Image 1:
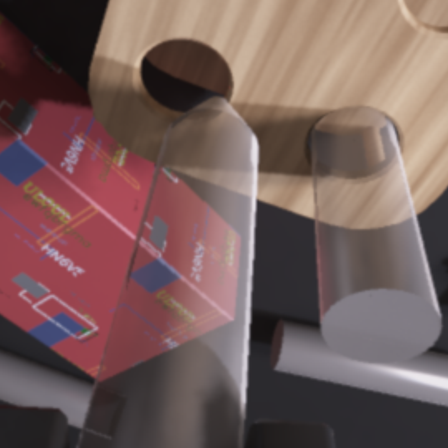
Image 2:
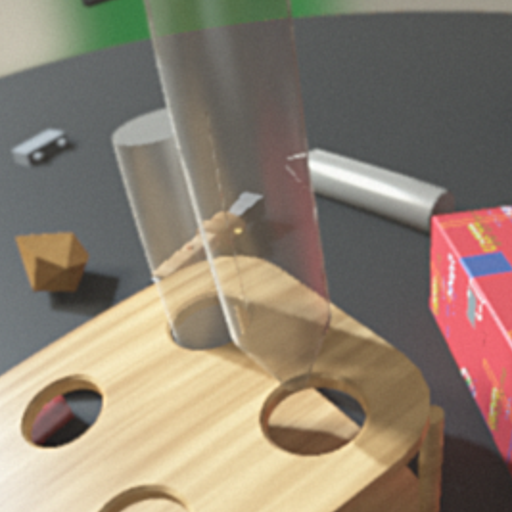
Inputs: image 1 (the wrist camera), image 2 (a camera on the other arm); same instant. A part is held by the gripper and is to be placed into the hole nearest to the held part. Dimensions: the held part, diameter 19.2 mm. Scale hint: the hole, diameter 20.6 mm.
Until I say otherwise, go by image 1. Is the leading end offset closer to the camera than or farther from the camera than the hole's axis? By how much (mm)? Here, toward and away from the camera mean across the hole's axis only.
Farther, 3.7 mm
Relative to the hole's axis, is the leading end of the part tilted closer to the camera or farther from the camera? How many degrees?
Farther, 2 degrees
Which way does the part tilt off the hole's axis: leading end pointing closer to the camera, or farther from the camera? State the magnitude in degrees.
Farther, 2 degrees
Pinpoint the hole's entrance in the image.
x=182, y=83
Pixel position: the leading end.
x=217, y=105
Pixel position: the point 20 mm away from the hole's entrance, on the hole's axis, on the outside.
x=169, y=136
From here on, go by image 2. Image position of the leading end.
x=295, y=382
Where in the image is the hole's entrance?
x=314, y=412
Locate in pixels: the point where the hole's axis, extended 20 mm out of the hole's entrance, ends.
x=300, y=336
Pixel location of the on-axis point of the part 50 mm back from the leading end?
x=246, y=163
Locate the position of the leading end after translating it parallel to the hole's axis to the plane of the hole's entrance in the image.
x=296, y=383
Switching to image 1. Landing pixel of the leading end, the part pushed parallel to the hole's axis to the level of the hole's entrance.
x=217, y=105
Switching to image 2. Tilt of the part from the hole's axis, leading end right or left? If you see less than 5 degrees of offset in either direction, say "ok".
ok
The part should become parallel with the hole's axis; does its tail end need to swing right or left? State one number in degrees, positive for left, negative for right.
-1
